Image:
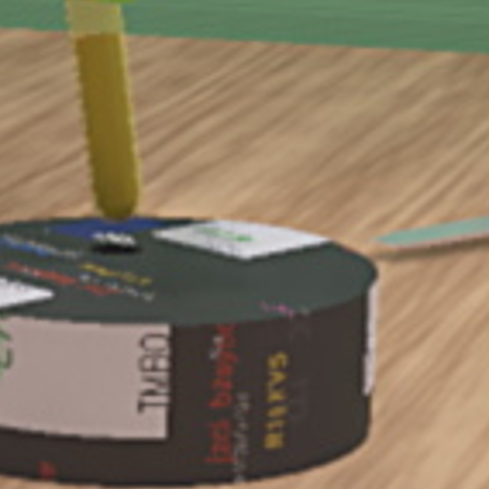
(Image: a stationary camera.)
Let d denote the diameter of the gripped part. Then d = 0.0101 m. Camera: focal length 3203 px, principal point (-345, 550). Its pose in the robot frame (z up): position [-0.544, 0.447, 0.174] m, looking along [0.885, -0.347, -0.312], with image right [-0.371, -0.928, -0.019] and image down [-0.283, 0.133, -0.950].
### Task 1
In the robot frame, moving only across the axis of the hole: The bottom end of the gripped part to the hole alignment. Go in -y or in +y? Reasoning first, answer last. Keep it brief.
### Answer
Move right ≈ -0.7 mm, along [-0.50, -0.87, 0.00]
Move away from the camera ≈ 6.8 mm, along [0.87, -0.50, 0.00]
y: -0.7 × -0.87 + 6.8 × -0.5 = -2.8 mm
So: -y

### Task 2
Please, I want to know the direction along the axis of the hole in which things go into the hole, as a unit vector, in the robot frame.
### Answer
[0.00, 0.00, -1.00]

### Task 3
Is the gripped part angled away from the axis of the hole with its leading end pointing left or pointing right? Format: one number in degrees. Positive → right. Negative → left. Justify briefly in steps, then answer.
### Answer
Leading end at (120, 223)
30 mm back along its center line: (101, 71)
If it were straight, that would be at (124, 70)
The difference has a component of 23.0 px left
At about 5.23 px/mm, that's 23.0 / 5.23 = 4.4 mm
Its back end leans asin(4.4 / 30) = 8° that way, so its leading end points right
So: 8

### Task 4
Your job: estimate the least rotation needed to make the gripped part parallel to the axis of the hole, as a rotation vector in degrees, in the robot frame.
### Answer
[7, -5, 0]

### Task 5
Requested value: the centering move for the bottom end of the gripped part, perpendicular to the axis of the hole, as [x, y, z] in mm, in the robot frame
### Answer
[6.3, -2.8, 0.0]

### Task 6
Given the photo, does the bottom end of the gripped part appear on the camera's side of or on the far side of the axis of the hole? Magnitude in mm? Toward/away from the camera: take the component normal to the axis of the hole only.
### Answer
Unclear from this view: somewhere between 15.0 mm to the camera's side and 1.0 mm to the camera's side. I'd look again from closer, or from another side.

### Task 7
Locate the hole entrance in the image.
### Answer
(115, 249)

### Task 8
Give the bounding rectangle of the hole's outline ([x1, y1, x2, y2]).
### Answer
[88, 243, 143, 255]

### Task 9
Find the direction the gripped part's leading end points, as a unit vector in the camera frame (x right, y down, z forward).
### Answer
[0.16, 0.95, 0.27]

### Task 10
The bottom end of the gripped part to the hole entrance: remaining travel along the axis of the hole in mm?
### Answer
6.7 mm

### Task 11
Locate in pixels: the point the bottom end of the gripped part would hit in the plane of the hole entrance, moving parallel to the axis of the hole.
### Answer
(119, 257)
